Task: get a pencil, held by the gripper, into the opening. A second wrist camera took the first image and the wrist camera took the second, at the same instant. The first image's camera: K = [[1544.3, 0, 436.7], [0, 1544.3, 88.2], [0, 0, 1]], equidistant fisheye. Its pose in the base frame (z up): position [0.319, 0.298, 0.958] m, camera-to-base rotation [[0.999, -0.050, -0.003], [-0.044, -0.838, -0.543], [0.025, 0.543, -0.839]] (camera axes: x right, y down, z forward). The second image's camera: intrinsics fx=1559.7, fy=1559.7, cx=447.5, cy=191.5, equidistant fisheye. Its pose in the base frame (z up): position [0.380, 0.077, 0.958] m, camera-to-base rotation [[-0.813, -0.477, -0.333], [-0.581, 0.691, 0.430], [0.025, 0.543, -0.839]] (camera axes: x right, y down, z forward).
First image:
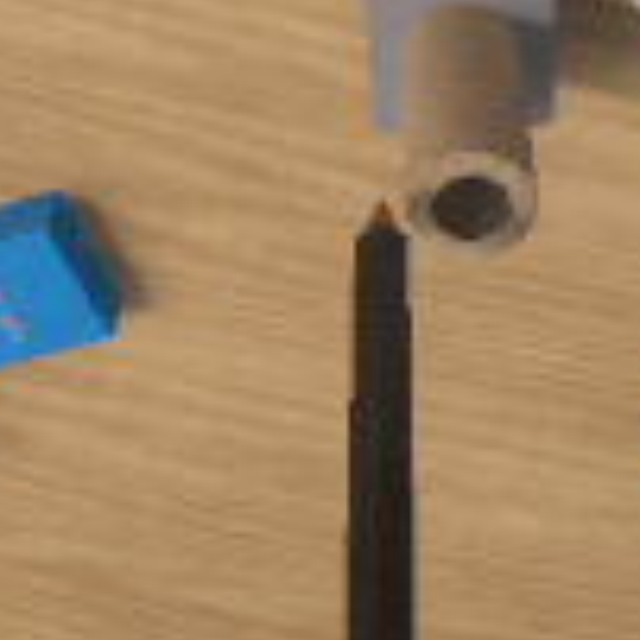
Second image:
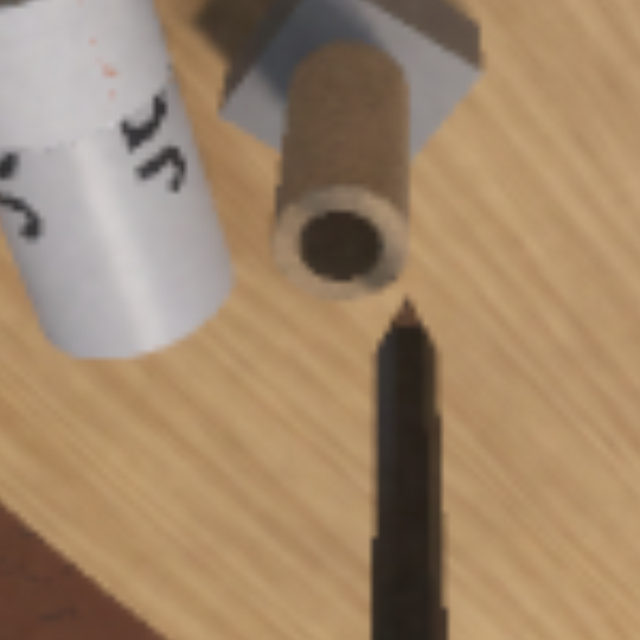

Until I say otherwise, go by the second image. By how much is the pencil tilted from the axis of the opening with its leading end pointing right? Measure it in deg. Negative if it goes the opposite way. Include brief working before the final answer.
Leading end at [406, 299]
50 mm back along its center line: [408, 584]
If it were straight, that would be at [408, 584]
The difference has a component of 0.0 px right
At about 9.55 px/mm, that's 0.0 / 9.55 = 0.0 mm
Its tail end leans asin(0.0 / 50) = 0° that way
Answer: 0
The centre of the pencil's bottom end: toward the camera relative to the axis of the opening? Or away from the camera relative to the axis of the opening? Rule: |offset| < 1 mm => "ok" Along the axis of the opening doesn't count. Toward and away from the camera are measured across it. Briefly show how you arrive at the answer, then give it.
The second image: leading end at [406, 299], opening at [340, 246]
The first image: leading end at [382, 201], opening at [471, 208]
Let g be the gap along the axis, d the offset away from the second image's camera, and s the offset to the right in the second image
s ≈ 8.7 mm
In the second image it looks 6.4 mm out along the axis: 0.57 g + 0.82 d - 0.03 s = 6.4
In the first image it looks -1.8 mm out along the axis: 0.61 g - 0.68 d + 0.41 s = -1.8
Solving: g = 0.1 mm, d = 8.0 mm
Answer: Away
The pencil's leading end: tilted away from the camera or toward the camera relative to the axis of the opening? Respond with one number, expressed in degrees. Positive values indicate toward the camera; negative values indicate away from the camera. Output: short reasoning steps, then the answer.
Leading end at [406, 299]
50 mm back along its center line: [408, 584]
If it were straight, that would be at [408, 584]
The difference has a component of 0.0 px toward the camera
At about 6.42 px/mm, that's 0.0 / 6.42 = 0.0 mm
Its tail end leans asin(0.0 / 50) = 0° that way
Answer: 0
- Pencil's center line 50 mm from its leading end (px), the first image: [381, 483]
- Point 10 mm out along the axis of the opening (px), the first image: [475, 256]
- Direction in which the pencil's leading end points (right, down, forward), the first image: [-0.02, -0.54, 0.84]
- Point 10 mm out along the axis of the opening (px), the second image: [337, 293]
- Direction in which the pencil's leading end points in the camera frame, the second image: [-0.02, -0.54, 0.84]
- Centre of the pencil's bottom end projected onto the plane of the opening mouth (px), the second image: [406, 299]
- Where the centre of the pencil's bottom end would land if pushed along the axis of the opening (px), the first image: [382, 200]
